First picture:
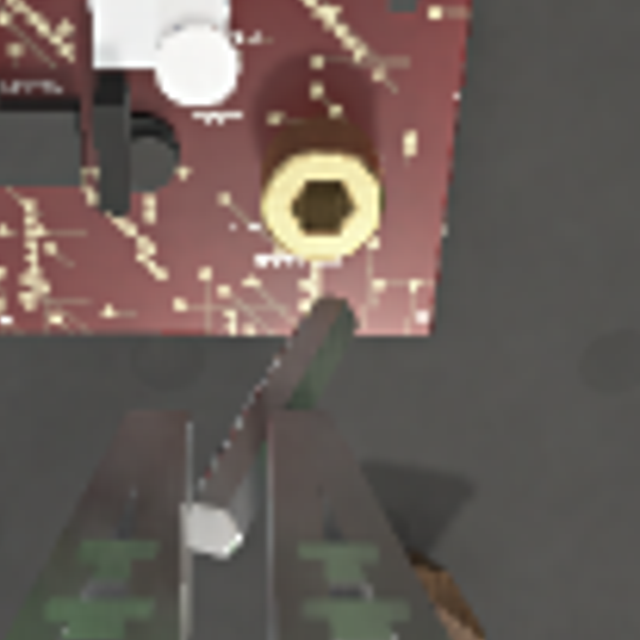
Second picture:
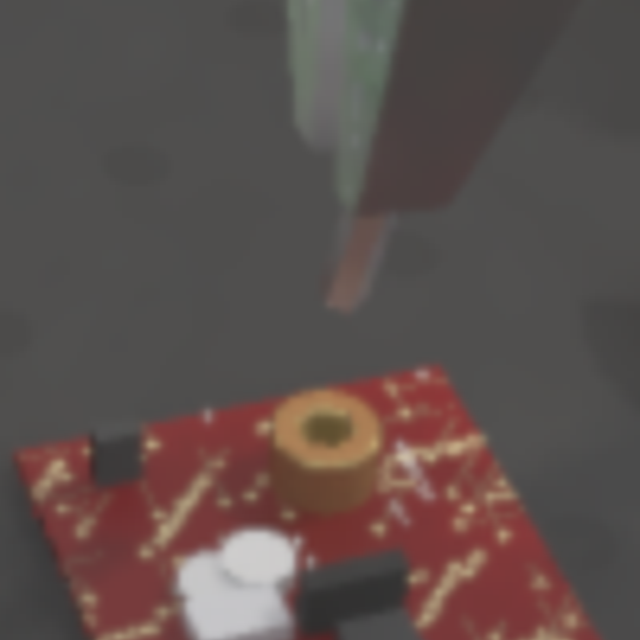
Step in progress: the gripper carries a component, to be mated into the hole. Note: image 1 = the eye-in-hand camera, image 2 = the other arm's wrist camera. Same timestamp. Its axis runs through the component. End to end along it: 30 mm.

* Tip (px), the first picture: [332, 316]
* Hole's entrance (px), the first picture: [323, 208]
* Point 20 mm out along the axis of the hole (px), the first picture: [333, 327]
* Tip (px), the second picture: [342, 292]
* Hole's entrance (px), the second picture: [326, 426]
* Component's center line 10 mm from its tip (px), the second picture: [360, 238]
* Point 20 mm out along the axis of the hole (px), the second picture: [341, 277]
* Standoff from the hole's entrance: 18 mm
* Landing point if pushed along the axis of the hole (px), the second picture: [328, 425]
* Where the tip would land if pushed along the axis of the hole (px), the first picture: [323, 211]
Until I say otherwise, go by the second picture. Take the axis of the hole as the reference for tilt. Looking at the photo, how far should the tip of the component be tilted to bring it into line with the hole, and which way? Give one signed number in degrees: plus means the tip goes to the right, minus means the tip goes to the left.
7.4°
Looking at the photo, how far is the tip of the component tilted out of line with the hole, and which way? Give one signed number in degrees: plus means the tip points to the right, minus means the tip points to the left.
-7.4°
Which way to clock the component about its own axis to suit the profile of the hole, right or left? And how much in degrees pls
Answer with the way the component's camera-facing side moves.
Unclear from this view: probably between 16.0° left and 13.0° right. I'd look again from closer, or from another side.
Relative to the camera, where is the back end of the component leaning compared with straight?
Toward the camera
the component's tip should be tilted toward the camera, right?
yes
